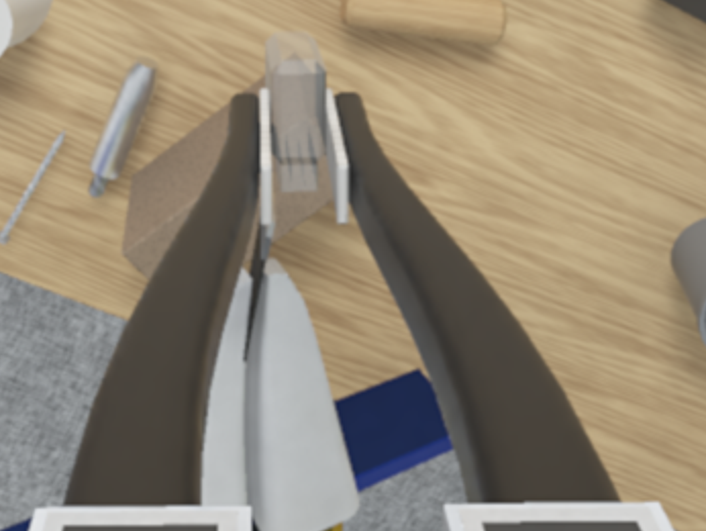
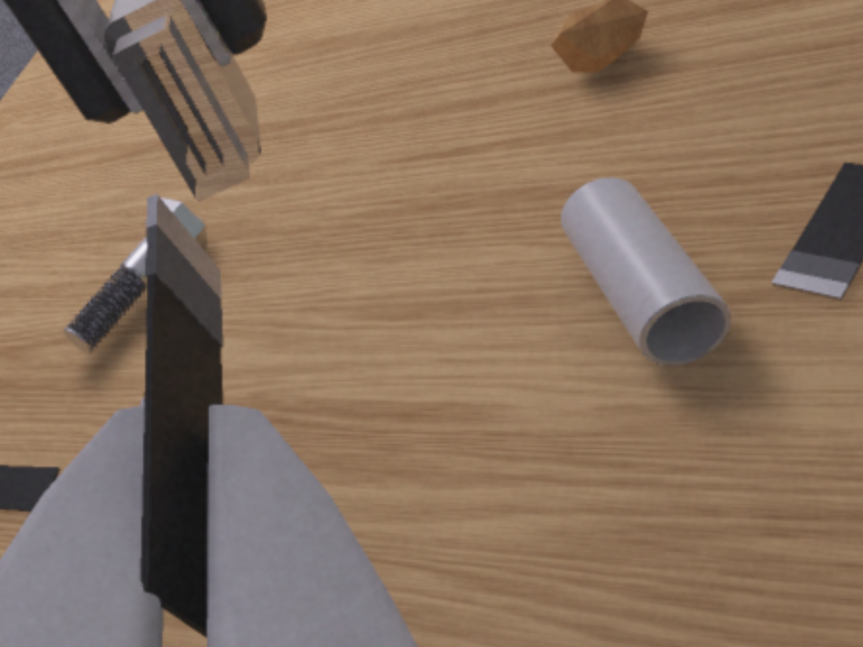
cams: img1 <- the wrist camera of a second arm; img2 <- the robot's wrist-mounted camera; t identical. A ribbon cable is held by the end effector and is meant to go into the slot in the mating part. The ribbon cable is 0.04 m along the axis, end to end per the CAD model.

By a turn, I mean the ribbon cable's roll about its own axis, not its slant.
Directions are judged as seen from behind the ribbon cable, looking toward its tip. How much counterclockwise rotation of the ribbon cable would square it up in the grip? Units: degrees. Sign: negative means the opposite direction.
-27
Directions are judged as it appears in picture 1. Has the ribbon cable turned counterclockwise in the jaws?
No
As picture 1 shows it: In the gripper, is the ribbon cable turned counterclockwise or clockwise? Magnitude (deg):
27° clockwise
